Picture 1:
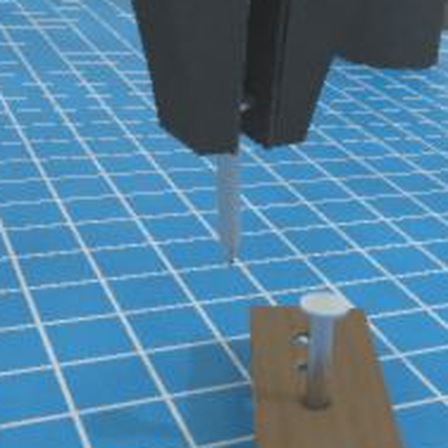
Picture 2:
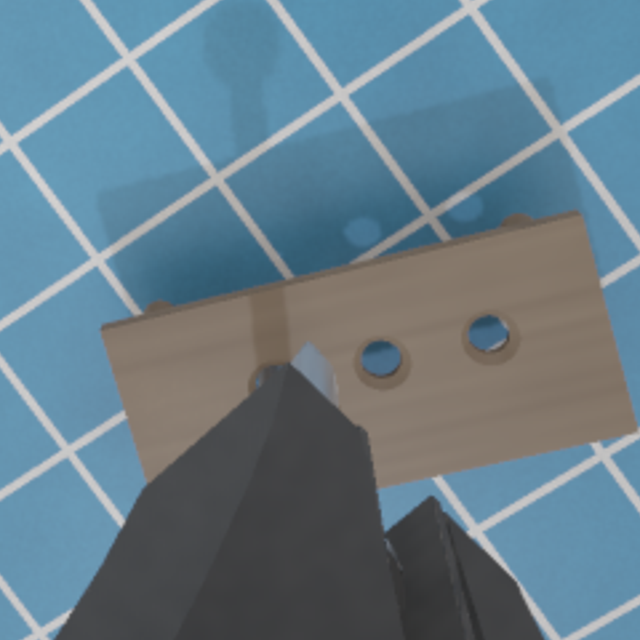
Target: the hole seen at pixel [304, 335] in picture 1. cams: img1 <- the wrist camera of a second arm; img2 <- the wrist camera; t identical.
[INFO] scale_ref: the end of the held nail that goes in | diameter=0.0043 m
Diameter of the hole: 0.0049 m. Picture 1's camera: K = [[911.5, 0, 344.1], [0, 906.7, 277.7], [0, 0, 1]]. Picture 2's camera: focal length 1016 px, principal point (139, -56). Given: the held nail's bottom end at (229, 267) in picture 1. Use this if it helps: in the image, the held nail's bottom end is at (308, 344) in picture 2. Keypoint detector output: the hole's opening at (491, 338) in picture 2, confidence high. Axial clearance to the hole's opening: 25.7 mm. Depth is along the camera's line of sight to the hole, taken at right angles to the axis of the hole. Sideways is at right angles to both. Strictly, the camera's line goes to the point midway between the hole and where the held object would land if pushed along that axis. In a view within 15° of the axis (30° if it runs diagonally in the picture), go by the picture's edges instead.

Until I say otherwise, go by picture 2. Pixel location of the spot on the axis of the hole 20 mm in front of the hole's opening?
(543, 437)

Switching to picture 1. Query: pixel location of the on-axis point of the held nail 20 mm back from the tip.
(228, 169)

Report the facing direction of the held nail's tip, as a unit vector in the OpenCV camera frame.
[-0.05, 0.88, 0.47]

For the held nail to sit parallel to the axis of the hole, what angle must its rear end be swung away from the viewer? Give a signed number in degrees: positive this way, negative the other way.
2

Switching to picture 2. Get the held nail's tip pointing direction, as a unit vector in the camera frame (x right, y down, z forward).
[0.13, -0.07, 0.99]

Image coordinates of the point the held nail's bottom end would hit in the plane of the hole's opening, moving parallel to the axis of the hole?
(290, 236)

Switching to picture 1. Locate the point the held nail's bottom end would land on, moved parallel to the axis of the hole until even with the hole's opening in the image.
(224, 380)

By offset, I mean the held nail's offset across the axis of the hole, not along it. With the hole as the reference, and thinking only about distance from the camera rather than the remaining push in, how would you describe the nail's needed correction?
Further from the camera

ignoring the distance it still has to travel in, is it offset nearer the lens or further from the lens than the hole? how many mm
nearer the lens, 20.8 mm

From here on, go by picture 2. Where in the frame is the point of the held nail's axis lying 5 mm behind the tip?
(310, 369)

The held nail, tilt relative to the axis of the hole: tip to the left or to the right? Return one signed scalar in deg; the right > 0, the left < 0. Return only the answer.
2
